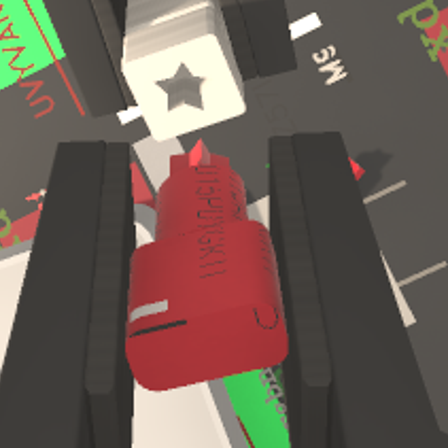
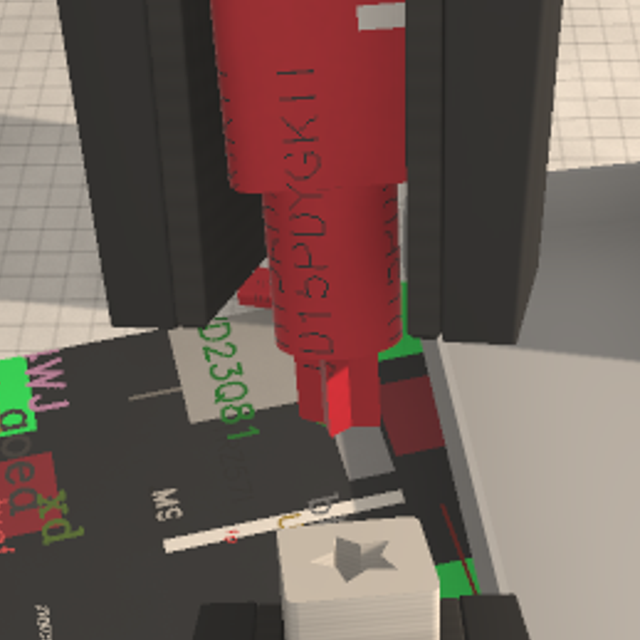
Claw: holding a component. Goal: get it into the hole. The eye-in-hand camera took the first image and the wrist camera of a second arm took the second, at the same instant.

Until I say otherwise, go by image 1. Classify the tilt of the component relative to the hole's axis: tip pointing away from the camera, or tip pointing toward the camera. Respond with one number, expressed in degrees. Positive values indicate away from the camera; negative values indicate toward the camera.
5

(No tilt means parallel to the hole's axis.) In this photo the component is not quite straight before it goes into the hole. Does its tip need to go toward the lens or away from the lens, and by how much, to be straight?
Toward the lens, 5°

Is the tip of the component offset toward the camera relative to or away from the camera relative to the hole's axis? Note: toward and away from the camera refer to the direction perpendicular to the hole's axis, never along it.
Away

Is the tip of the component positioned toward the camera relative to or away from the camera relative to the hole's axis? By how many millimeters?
4 mm away

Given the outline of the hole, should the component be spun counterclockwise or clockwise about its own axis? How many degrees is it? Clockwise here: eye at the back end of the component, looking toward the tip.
6° counterclockwise

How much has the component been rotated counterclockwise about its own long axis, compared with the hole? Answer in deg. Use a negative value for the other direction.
-6
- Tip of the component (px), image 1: (199, 164)
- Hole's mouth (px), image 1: (184, 89)
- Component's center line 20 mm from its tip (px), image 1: (203, 255)
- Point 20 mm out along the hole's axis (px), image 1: (185, 176)
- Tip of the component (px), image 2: (343, 415)
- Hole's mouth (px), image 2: (355, 557)
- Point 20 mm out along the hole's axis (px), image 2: (347, 336)
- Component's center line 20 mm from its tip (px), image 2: (329, 184)
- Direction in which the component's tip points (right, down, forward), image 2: [0.07, 0.82, 0.57]
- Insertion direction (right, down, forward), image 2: [0.05, 0.87, 0.50]
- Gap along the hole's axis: 11 mm
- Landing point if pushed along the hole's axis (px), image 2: (348, 531)
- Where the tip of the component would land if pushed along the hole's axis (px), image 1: (197, 116)

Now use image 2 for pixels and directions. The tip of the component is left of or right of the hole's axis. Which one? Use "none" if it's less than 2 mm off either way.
none

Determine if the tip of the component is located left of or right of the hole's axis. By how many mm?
1 mm left
